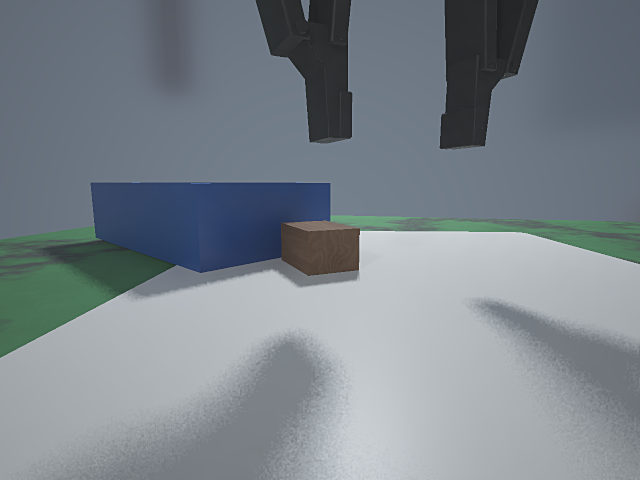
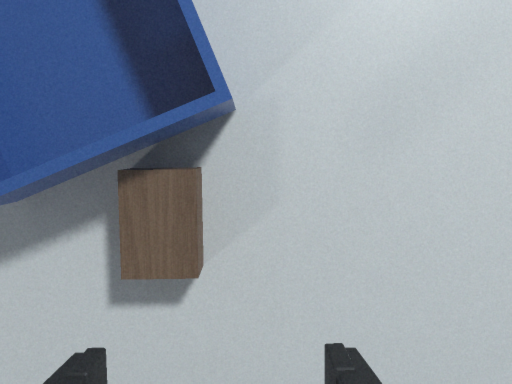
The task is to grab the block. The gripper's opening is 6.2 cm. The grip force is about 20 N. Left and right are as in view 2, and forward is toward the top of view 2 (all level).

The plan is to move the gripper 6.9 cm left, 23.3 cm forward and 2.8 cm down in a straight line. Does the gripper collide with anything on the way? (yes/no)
yes
